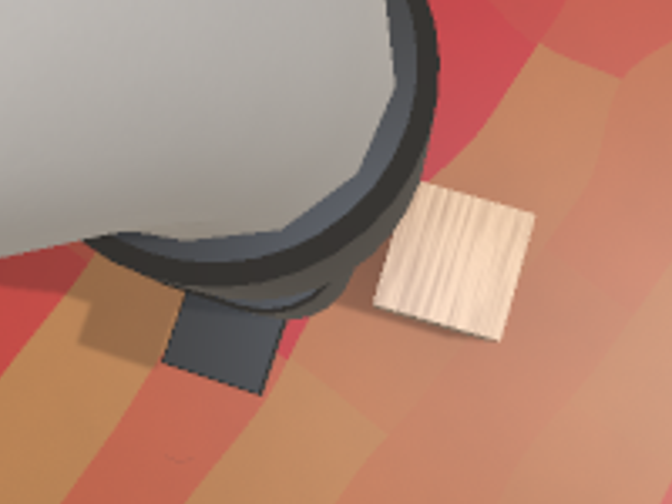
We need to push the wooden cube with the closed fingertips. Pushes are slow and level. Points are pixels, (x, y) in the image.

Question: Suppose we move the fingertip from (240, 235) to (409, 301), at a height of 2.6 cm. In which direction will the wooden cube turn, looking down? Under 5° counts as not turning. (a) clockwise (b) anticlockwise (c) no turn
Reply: b
